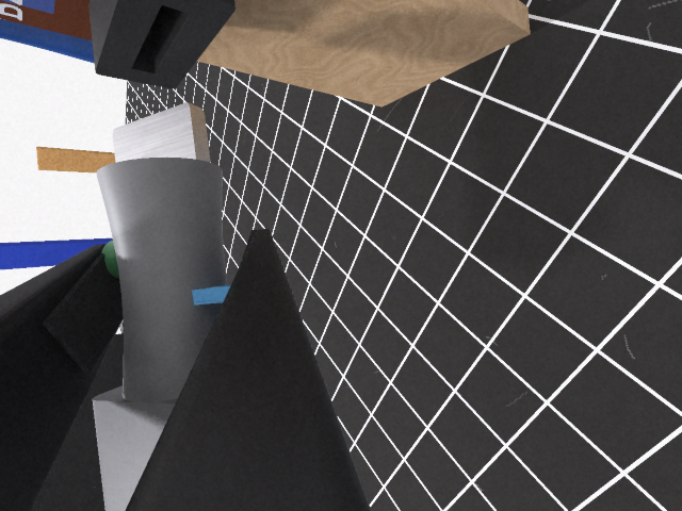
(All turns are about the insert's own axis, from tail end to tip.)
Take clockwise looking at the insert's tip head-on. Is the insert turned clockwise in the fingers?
yes
